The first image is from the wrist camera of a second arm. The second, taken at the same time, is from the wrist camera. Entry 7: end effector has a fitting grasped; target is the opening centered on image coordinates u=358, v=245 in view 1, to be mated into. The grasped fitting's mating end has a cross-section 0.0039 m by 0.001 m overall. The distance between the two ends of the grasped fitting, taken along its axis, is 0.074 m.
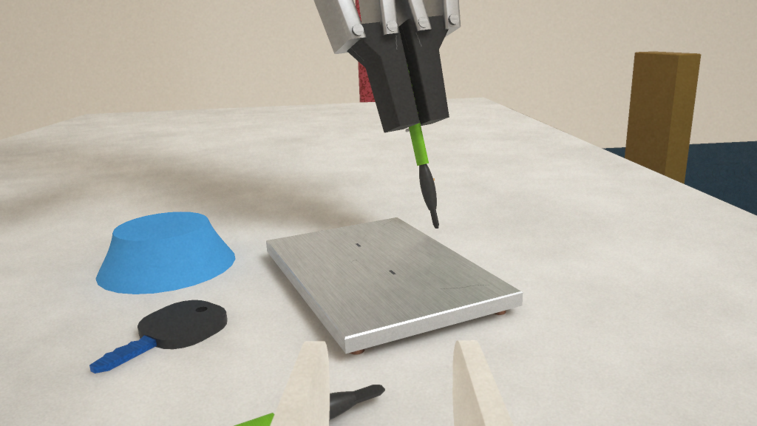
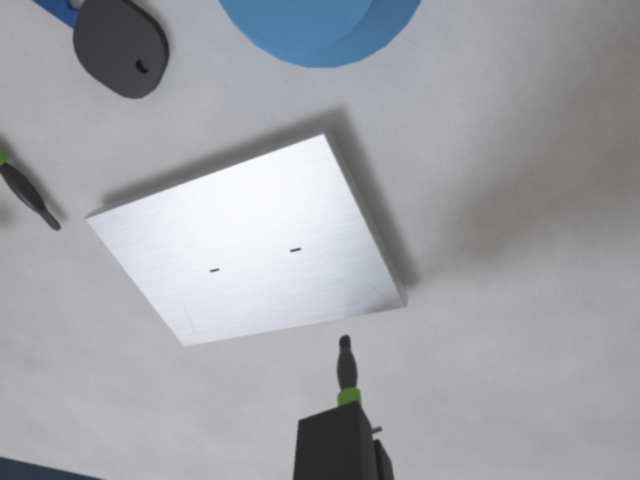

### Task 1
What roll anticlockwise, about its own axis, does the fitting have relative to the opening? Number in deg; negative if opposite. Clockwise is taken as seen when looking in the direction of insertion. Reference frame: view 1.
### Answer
0

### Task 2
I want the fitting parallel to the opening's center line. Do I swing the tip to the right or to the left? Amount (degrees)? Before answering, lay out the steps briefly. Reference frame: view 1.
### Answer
Tip at (436, 228)
30 mm back along its center line: (422, 161)
If it were straight, that would be at (436, 161)
The difference has a component of 13.3 px to the left
At about 2.33 px/mm, that's 13.3 / 2.33 = 5.7 mm
Its rear end leans asin(5.7 / 30) = 11° that way, so its tip points to the right
So: 11° left

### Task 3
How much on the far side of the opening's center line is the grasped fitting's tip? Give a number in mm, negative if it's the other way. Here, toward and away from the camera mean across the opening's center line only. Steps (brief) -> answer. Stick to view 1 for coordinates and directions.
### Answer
View 1: tip at (436, 228), opening at (358, 245)
View 2: tip at (344, 335), opening at (295, 250)
Let g be the gap along the axis, d the offset away from view 1's camera, and s the offset to the right in view 1
s ≈ 33.6 mm
In view 1 it looks 5.4 mm out along the axis: 0.94 g + 0.35 d - 0.03 s = 5.4
In view 2 it looks 27.8 mm across the axis (right is positive): 0.93 d + 0.36 s = 27.8
Solving: g = 0.5 mm, d = 16.9 mm
So: 16.9

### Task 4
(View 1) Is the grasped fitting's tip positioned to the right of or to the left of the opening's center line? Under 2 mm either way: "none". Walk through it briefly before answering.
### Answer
Tip at (436, 228), opening at (358, 245)
Gap along the axis ≈ 0.5 mm
Pushed straight in, it lands at (436, 229)
Its miss has a component of 78.9 px to the right
Scale that way ≈ 2.35 px/mm
Offset = 78.9 / 2.35 = 33.6 mm
So: right

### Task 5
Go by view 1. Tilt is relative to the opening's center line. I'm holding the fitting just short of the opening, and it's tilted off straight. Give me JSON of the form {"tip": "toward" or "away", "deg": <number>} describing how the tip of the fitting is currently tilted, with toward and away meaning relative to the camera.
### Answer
{"tip": "toward", "deg": 14}

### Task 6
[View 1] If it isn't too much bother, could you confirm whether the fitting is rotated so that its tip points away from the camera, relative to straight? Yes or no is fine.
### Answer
No

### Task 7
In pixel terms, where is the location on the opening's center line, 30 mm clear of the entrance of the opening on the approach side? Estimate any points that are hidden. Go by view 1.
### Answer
(354, 174)

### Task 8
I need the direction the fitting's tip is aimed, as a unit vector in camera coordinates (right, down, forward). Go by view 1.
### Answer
[0.22, 0.97, 0.06]

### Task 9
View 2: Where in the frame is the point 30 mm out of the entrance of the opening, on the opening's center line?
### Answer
(264, 316)

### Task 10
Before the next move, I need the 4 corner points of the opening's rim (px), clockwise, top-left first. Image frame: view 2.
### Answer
(289, 249), (300, 247), (302, 250), (290, 252)

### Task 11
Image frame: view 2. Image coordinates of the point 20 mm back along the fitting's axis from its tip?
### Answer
(347, 374)

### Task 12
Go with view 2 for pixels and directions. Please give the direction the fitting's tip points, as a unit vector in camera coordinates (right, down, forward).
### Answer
[0.00, -0.43, 0.90]

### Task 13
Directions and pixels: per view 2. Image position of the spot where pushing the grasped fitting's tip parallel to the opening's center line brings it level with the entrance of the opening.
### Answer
(344, 334)

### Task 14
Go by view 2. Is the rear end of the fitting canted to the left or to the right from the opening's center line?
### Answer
right

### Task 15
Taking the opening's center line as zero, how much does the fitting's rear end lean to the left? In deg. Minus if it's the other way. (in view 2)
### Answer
-10
